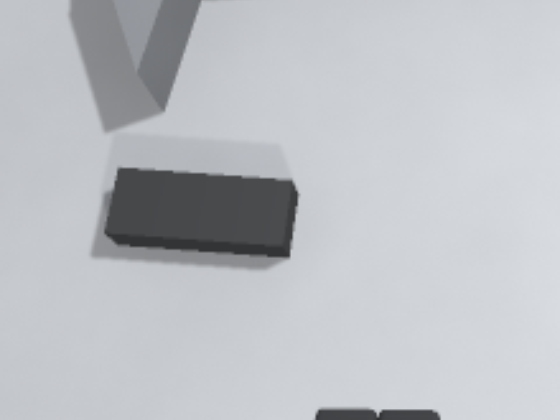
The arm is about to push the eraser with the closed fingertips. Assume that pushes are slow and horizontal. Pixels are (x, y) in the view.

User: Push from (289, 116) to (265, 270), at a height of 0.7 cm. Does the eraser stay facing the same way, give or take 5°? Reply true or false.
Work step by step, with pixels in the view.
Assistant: In the view, it goes mostly down.
The center of mass is at (204, 212).
The push's line passes right of the center of mass.
Pushing down, right of the center of mass, turns it clockwise.
Answer: false
